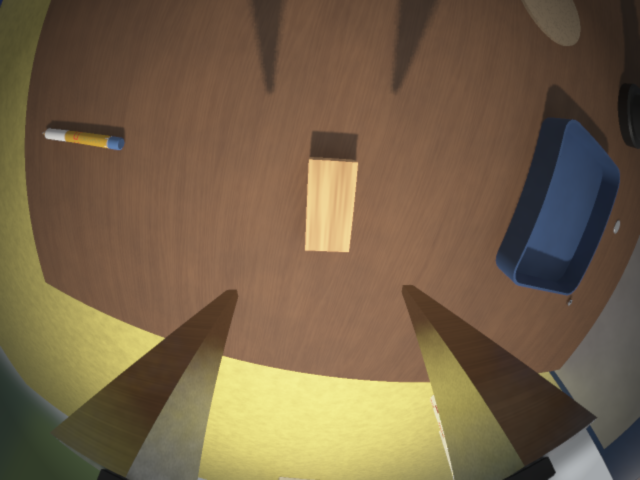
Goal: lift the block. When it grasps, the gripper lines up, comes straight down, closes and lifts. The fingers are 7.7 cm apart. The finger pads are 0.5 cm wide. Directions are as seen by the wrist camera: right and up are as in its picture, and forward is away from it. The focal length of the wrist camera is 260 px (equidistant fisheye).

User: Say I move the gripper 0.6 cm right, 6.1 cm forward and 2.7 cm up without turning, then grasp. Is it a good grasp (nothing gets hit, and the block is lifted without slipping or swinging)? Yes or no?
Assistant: No

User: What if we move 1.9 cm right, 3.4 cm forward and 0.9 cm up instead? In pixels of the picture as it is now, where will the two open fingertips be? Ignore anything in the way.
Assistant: (286, 266) and (414, 261)

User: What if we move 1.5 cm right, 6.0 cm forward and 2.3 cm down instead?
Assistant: (286, 308) and (395, 303)
